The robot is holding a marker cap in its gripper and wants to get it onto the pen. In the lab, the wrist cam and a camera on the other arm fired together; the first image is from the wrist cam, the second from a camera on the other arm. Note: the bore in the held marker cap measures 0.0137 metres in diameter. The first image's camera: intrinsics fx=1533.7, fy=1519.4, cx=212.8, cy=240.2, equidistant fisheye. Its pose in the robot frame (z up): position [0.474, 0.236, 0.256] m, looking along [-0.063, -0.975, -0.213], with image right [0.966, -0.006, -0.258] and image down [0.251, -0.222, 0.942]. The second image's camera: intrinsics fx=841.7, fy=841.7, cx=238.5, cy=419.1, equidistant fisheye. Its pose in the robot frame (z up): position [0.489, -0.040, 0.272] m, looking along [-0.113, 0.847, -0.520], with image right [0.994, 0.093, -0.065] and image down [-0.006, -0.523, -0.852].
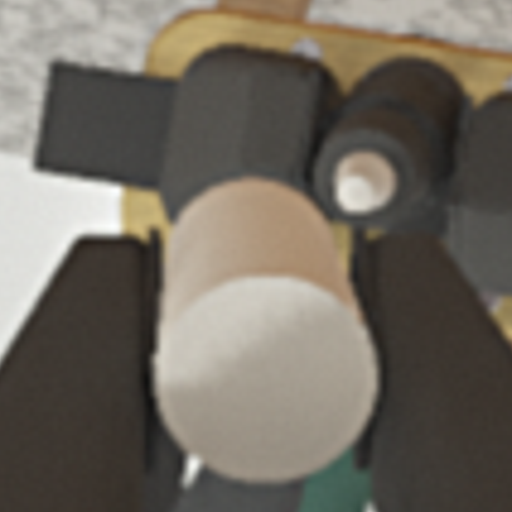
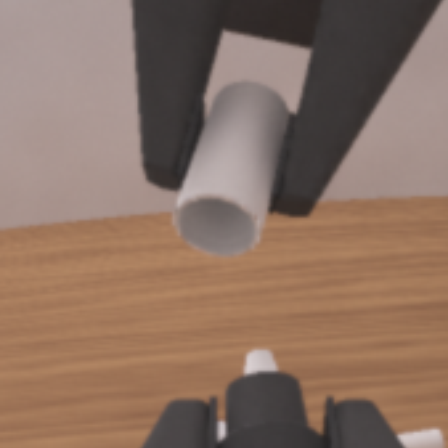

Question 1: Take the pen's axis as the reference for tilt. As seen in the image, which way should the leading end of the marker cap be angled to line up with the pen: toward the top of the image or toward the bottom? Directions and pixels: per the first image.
top
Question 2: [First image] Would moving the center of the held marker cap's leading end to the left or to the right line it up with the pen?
Right
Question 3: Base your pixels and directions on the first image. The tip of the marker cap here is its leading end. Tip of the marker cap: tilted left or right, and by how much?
Left by 16°
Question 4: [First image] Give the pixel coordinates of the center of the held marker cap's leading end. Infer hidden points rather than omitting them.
(251, 262)
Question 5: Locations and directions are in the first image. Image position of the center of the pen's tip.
(355, 194)
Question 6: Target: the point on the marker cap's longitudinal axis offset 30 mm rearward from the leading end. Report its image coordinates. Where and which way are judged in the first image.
(265, 367)
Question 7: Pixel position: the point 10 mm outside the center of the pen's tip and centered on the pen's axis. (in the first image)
(338, 219)
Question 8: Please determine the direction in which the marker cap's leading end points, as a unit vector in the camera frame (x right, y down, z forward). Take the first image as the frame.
[-0.01, -0.24, 0.97]
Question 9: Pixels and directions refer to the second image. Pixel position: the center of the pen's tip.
(259, 356)
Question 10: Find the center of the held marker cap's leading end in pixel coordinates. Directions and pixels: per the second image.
(216, 227)
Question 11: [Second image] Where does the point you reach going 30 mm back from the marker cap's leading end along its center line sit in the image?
(247, 122)
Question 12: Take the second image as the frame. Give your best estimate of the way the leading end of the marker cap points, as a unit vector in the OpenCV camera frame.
[-0.19, 0.84, -0.51]
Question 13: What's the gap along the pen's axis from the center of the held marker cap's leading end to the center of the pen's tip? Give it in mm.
26 mm
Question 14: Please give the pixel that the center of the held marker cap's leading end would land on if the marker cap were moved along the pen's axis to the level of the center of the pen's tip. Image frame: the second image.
(227, 356)
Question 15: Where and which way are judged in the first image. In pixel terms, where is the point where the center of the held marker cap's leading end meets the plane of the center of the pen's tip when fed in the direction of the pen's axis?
(309, 191)
